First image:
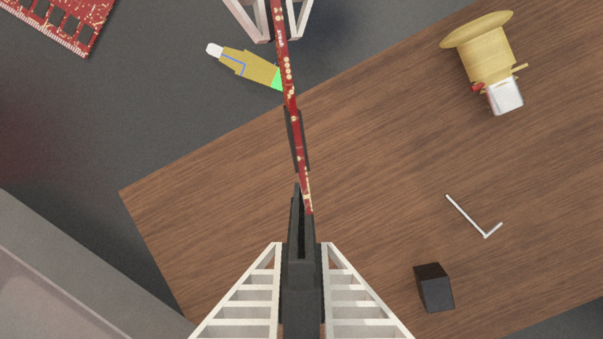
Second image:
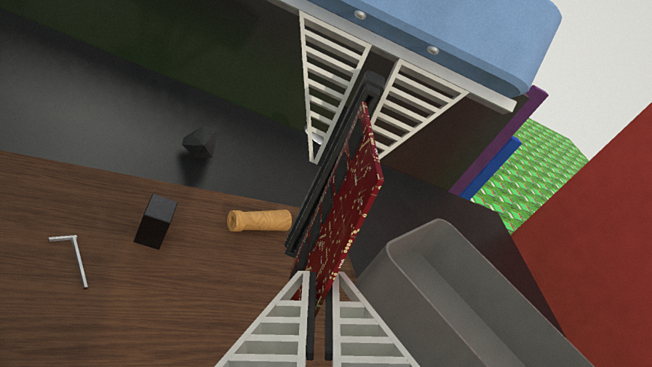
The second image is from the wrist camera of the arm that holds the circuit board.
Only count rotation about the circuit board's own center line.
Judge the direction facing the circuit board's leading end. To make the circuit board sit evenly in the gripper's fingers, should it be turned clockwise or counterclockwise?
Clockwise
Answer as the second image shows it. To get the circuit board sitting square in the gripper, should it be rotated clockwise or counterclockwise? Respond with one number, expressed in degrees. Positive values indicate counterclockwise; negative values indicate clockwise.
19
